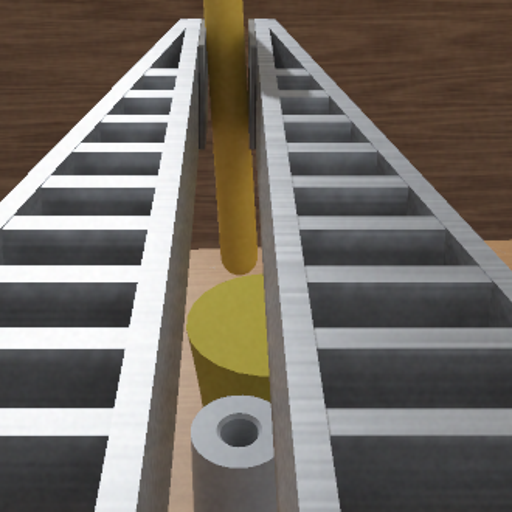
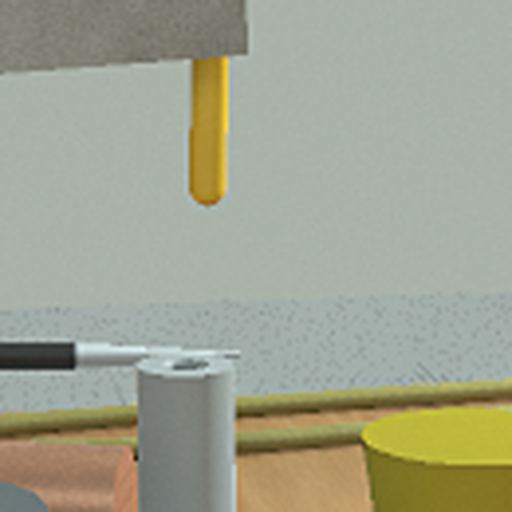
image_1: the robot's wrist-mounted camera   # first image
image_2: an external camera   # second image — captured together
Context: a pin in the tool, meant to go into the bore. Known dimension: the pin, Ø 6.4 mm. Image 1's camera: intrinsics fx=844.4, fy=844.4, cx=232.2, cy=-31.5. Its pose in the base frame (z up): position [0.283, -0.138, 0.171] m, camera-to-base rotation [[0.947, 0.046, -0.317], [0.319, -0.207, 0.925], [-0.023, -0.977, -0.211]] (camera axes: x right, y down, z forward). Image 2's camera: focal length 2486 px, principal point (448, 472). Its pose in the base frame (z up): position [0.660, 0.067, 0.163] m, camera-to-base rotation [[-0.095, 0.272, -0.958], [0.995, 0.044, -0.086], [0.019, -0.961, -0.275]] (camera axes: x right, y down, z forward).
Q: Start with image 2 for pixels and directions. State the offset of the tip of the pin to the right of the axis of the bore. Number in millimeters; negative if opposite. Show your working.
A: Bottom at (207, 205), bore at (185, 364)
Gap along the axis ≈ 28.2 mm
Pushed straight in, it lands at (208, 364)
Its miss has a component of 22.7 px to the right
Scale that way ≈ 5.73 px/mm
Offset = 22.7 / 5.73 = 4.0 mm
So: 4.0
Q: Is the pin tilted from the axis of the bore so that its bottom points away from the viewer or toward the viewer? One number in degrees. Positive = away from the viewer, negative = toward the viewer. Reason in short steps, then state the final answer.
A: If it were straight, the pin would be seen about 80° from end-on
It's seen about 83° from end-on
Its top leans 83 - 80 = 3° away from the viewer, so its bottom points toward the viewer
So: -3
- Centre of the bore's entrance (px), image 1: (239, 429)
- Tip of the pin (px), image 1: (240, 272)
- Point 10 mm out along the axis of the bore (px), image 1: (238, 379)
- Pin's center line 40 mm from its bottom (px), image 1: (226, 49)
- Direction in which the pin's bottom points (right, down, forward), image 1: [0.06, 0.98, 0.18]
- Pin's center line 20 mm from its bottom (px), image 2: (209, 88)
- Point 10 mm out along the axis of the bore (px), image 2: (185, 308)
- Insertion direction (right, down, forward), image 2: [-0.02, 0.96, 0.28]
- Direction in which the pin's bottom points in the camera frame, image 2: [-0.04, 0.97, 0.23]
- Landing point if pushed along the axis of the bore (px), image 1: (243, 413)
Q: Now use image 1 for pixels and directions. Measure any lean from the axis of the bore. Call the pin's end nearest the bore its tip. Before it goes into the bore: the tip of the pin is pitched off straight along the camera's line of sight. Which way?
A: Toward the lens
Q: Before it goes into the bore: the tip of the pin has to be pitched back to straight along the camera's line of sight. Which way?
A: Away from the lens
